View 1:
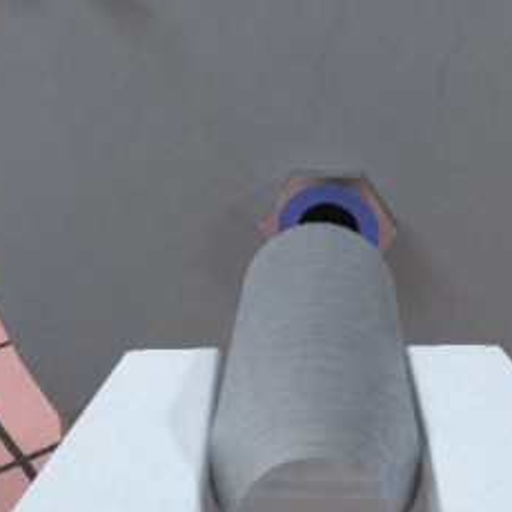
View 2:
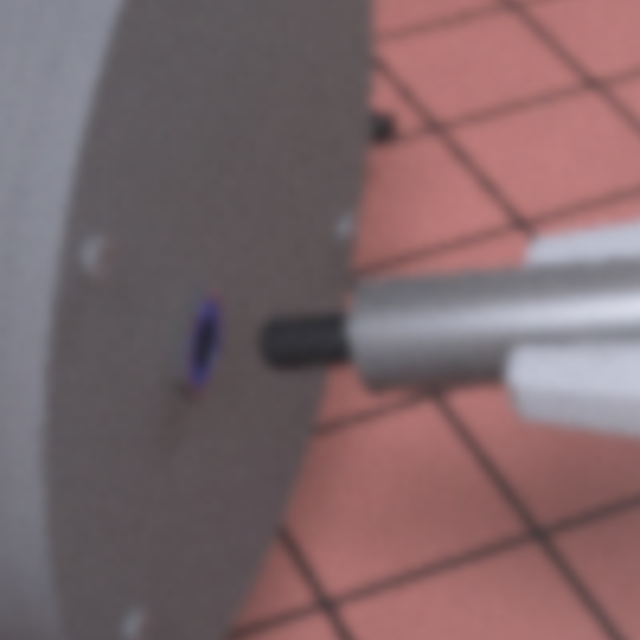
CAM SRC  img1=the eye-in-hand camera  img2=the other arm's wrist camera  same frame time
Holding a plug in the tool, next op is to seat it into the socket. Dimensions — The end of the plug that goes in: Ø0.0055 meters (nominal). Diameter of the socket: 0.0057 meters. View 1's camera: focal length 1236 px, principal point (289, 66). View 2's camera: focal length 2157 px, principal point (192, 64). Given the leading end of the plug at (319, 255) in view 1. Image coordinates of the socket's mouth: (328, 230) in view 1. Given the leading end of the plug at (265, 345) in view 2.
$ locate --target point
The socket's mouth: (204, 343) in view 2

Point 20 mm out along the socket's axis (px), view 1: (300, 358)
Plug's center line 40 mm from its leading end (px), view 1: (314, 470)
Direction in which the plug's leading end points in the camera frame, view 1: [0.03, -0.14, 0.99]
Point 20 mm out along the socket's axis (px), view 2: (389, 379)
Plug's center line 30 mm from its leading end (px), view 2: (554, 322)
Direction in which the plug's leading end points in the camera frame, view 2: [-0.92, 0.12, 0.36]
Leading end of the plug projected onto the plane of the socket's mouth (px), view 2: (204, 333)
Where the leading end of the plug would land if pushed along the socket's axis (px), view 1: (328, 217)
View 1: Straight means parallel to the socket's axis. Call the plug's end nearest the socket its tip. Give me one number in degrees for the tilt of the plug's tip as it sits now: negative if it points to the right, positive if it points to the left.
+3°
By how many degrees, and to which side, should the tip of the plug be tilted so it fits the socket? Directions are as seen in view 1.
3° to the right
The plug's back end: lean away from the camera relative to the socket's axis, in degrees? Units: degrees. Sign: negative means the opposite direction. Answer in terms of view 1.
-15
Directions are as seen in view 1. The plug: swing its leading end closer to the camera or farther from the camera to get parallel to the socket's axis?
Closer
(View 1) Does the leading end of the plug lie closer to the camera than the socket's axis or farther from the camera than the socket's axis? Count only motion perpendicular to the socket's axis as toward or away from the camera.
Closer
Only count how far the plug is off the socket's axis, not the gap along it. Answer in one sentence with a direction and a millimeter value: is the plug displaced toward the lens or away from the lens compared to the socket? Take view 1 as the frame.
It is displaced 1.3 mm toward the lens.
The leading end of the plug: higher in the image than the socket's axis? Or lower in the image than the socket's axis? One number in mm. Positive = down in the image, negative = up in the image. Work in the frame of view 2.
-1.0
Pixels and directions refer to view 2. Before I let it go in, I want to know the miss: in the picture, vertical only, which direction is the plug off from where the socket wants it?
Up
